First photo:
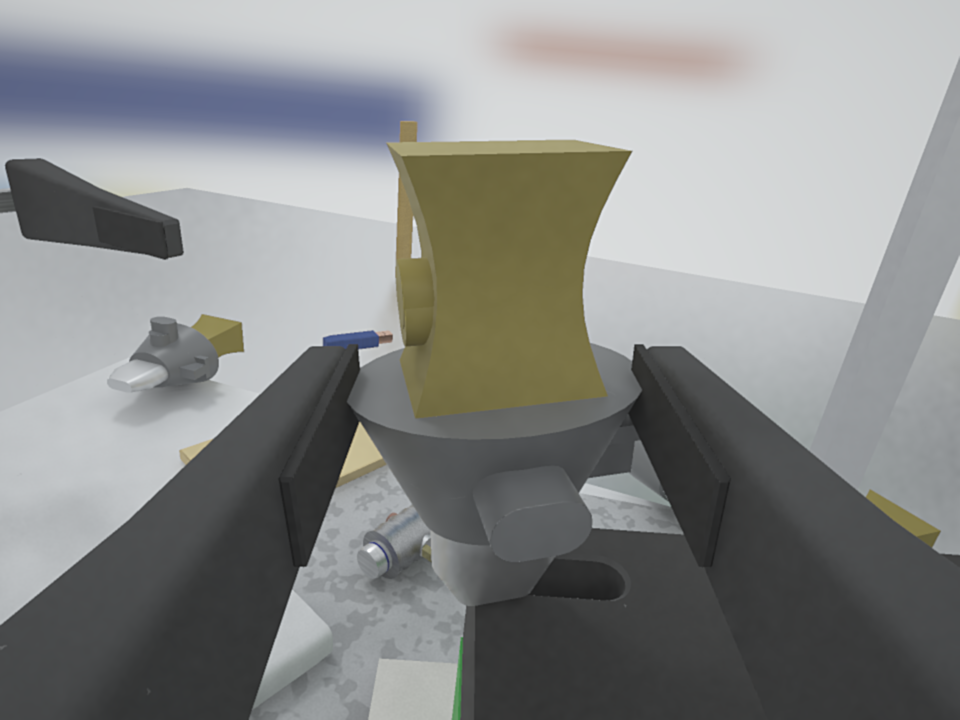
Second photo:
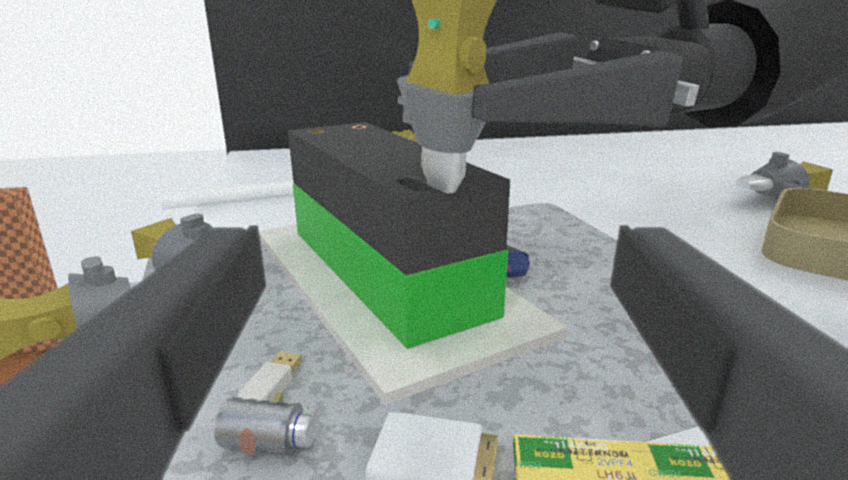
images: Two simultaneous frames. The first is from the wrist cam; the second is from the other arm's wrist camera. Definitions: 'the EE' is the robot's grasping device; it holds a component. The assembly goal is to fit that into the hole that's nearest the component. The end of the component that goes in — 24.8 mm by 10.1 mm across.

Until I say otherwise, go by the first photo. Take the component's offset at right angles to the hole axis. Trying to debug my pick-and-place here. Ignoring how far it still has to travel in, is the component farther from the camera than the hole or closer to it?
Closer

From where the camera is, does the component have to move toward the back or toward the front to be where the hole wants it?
back

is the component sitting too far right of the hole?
no

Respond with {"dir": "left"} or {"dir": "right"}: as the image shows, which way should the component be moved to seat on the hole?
{"dir": "right"}

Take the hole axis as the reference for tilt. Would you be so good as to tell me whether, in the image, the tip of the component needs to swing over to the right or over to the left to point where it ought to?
It needs to swing 5.2° over to the left.

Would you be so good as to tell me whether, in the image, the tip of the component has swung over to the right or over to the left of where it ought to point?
It has swung 5.2° over to the right.

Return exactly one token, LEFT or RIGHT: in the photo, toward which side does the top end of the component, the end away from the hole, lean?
LEFT

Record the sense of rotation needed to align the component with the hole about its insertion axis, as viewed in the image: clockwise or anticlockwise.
clockwise

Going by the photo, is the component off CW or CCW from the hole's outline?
It's off 13.2° CCW.

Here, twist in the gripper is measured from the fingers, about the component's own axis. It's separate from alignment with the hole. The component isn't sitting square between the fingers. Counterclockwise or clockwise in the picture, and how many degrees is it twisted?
Counterclockwise, 13.2°
